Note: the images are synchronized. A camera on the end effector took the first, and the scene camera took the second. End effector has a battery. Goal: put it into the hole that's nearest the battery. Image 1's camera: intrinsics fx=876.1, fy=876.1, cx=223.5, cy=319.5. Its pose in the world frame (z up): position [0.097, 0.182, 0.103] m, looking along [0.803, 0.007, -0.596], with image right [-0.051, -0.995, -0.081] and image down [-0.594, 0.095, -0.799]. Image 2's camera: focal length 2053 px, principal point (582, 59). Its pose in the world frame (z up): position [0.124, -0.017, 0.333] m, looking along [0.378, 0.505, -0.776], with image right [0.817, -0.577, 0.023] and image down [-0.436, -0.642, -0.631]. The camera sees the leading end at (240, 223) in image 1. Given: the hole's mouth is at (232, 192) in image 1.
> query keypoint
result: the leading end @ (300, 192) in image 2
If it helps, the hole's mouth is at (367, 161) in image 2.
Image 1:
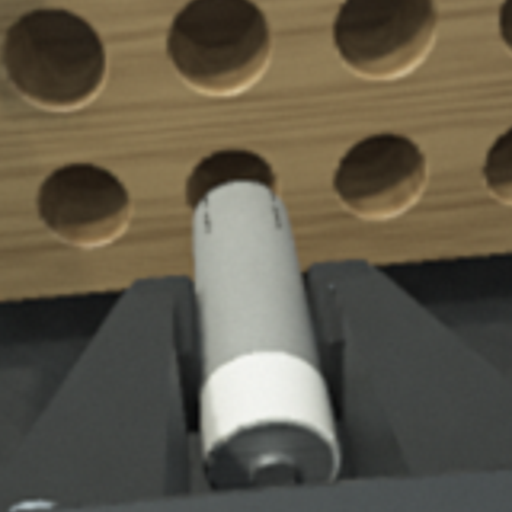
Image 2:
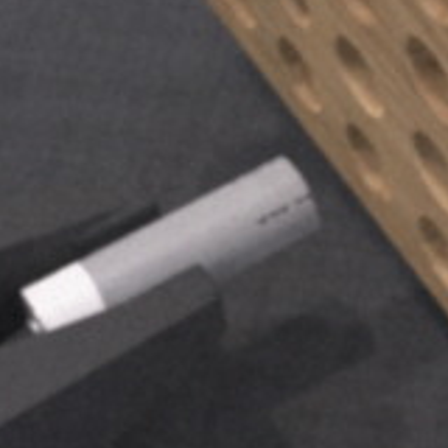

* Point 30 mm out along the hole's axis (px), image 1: (245, 297)
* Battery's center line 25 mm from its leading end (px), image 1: (253, 323)
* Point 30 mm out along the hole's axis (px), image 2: (219, 239)
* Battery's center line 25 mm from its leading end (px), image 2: (173, 259)
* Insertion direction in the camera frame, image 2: [0.82, -0.44, 0.38]
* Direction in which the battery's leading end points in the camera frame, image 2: [0.82, -0.44, 0.38]
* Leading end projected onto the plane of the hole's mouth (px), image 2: (368, 156)
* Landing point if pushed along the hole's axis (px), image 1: (235, 180)

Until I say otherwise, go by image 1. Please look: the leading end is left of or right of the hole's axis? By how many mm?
0.6 mm right

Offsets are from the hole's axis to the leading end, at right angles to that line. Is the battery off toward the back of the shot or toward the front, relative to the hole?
Toward the front
